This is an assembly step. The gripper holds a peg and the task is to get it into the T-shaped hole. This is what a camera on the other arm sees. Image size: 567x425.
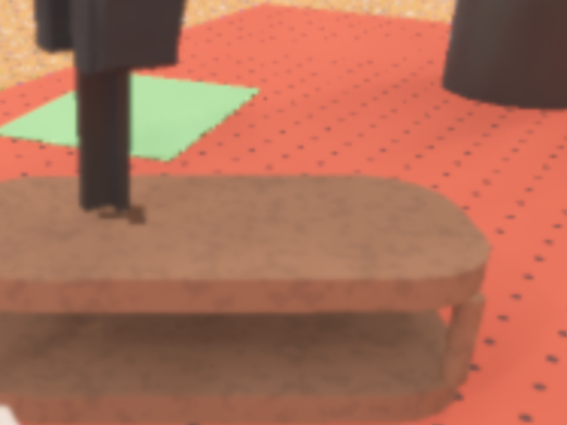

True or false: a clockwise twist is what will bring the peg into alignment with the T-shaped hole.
True
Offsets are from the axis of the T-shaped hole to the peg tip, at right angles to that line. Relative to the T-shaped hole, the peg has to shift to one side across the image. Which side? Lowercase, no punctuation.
right
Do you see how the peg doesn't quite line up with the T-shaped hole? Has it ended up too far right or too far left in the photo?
It's ended up too far left.
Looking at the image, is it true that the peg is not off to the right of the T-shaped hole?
Yes
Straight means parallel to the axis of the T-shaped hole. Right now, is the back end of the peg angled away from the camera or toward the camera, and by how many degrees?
Toward the camera, 10 degrees
